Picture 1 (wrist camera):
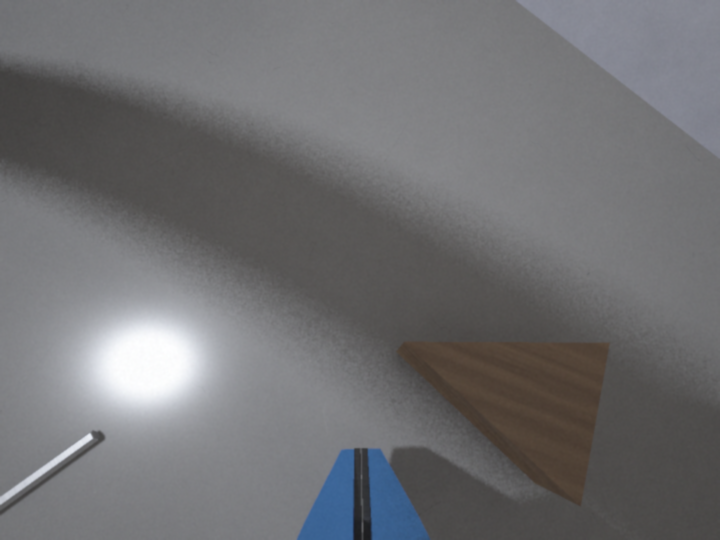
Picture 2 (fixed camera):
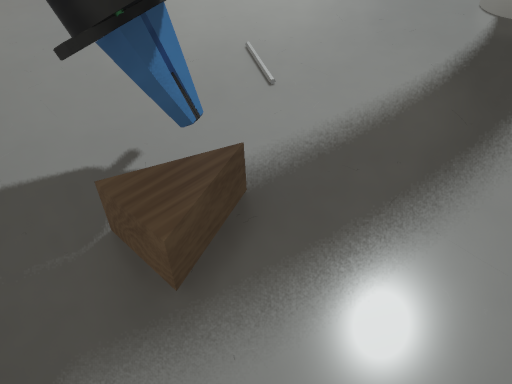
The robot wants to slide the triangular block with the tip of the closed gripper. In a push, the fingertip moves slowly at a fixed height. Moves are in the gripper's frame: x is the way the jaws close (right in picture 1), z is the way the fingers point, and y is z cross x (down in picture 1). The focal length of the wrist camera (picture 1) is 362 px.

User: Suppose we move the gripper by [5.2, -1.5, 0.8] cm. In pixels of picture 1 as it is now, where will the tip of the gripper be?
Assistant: [502, 404]

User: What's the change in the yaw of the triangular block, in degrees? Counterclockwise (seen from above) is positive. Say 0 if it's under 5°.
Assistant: 0
